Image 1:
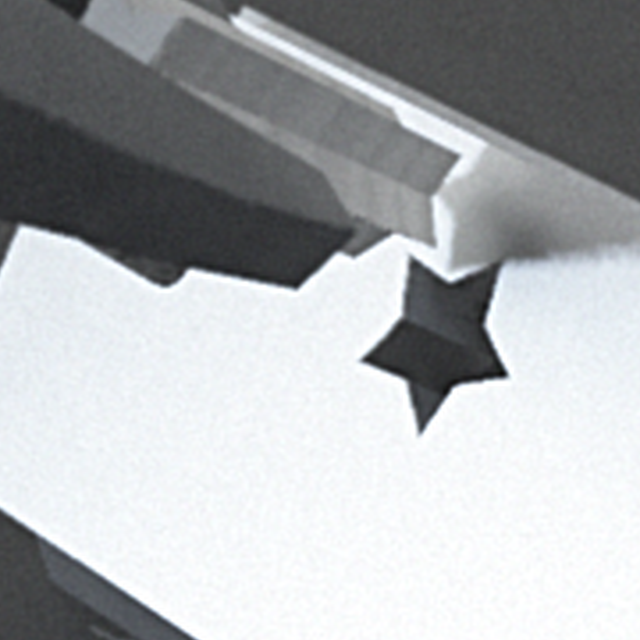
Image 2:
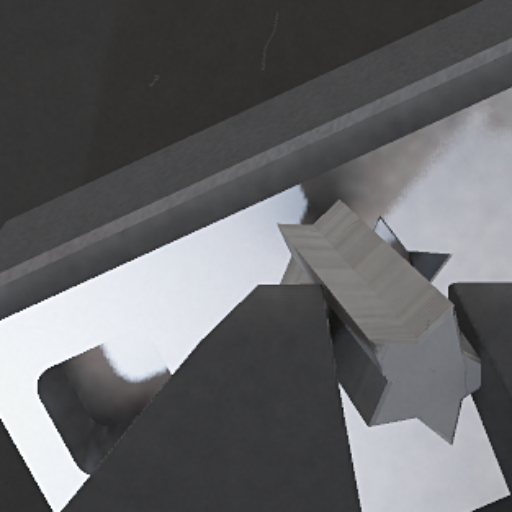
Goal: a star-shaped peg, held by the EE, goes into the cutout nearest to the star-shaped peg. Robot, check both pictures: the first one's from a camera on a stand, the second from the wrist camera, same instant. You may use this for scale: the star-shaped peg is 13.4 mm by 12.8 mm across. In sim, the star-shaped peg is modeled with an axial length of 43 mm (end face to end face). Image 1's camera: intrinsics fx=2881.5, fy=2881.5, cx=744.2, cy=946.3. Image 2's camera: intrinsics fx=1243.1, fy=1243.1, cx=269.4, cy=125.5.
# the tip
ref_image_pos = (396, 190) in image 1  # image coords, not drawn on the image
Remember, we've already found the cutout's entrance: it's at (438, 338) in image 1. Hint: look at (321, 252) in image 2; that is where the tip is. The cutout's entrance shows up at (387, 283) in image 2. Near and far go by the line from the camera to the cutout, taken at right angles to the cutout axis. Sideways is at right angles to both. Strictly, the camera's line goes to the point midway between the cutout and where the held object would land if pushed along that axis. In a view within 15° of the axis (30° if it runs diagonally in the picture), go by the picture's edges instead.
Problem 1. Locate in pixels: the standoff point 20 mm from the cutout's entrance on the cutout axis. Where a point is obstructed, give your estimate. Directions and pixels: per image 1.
(294, 275)

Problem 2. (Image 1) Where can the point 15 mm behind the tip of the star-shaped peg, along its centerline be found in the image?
(306, 148)

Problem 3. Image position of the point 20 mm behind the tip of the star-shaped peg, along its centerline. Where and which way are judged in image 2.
(364, 301)

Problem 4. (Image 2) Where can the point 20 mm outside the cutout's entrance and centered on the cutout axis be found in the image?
(408, 344)

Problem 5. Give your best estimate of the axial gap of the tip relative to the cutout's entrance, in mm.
7

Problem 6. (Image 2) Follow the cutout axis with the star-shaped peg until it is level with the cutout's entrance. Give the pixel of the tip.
(318, 235)

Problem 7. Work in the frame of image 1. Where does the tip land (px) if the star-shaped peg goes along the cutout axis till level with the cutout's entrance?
(444, 214)

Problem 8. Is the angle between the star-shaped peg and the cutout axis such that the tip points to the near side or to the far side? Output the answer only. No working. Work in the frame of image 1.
Far side

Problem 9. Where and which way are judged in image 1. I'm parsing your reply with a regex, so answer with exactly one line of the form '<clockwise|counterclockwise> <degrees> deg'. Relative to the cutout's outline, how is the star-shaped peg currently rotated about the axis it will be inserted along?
clockwise 25 deg

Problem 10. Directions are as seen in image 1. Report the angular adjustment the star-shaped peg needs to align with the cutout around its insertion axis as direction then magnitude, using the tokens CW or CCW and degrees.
CCW 25

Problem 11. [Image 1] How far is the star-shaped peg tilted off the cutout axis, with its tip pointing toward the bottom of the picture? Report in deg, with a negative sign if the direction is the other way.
-1

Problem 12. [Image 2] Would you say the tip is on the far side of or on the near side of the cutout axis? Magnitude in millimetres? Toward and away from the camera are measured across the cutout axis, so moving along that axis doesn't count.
9 mm to the near side

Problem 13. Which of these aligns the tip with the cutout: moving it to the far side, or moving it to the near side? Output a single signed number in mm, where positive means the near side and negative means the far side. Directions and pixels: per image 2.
-9
